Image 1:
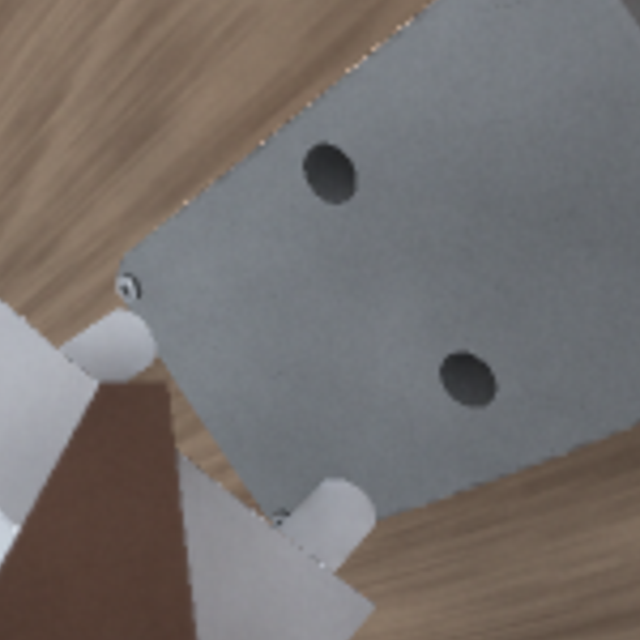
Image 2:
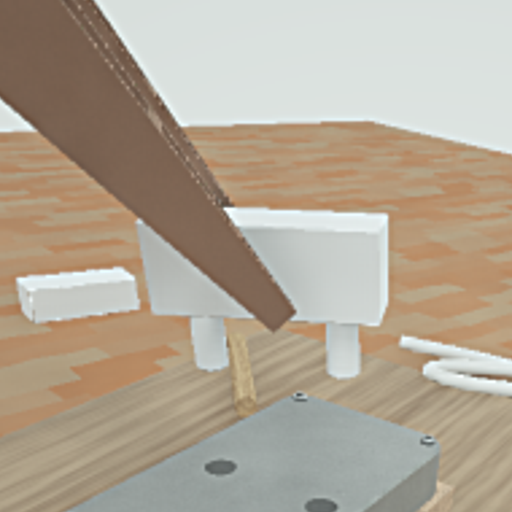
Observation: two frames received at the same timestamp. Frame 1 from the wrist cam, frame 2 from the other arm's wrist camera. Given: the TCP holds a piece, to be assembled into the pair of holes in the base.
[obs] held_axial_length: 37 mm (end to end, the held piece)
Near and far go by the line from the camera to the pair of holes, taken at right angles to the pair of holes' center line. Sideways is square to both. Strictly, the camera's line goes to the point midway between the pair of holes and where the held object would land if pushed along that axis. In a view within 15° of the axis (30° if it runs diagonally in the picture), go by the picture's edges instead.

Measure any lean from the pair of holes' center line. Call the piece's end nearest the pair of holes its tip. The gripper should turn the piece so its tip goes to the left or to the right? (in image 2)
So the tip goes to the left.
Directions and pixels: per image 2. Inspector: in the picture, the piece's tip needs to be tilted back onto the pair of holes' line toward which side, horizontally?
Left
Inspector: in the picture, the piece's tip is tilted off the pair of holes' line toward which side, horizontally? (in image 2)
Right
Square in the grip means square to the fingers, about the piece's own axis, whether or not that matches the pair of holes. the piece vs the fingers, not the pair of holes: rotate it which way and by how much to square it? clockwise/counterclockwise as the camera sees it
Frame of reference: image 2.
counterclockwise, 21°
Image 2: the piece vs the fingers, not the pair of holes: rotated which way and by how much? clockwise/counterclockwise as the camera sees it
clockwise, 21°
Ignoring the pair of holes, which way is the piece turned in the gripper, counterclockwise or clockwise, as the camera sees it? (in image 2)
It's turned clockwise in the gripper.
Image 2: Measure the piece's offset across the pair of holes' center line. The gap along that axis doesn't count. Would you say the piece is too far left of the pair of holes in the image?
No
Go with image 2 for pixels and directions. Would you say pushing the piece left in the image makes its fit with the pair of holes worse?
No
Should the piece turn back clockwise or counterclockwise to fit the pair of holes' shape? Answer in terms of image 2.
clockwise
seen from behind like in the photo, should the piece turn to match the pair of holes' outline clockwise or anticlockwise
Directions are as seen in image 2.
clockwise
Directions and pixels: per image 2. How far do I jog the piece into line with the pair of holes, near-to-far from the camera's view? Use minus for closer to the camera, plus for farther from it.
-8.0 mm
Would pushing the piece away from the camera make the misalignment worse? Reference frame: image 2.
Yes
